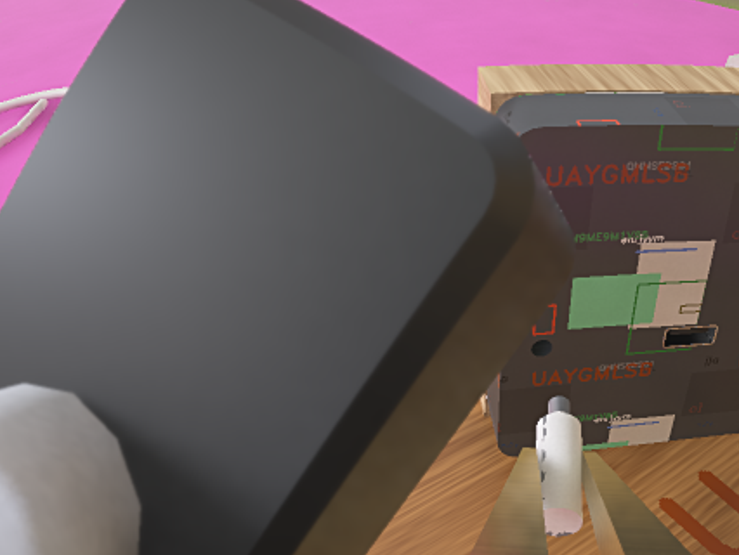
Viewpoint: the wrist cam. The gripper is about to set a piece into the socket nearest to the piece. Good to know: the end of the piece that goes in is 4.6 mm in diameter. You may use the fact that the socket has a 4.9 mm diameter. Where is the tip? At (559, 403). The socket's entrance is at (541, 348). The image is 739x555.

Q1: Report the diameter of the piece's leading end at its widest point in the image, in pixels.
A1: 22 px
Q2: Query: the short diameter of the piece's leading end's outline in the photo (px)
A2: 15 px
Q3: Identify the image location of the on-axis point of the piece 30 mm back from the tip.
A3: (558, 516)
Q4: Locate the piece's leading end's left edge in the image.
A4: (548, 405)
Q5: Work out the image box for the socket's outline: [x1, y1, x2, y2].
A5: [531, 339, 552, 356]
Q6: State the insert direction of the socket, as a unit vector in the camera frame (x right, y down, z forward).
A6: [-0.13, -0.72, 0.68]
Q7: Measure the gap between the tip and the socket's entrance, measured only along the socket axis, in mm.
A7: 15 mm
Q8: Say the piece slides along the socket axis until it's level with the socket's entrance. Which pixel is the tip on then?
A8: (544, 357)
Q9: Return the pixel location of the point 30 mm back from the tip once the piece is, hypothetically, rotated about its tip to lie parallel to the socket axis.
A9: (594, 513)
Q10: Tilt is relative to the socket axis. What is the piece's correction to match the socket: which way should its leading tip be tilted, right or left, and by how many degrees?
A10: Left, 12.7 degrees
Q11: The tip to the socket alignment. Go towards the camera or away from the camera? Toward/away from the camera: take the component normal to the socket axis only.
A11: Towards
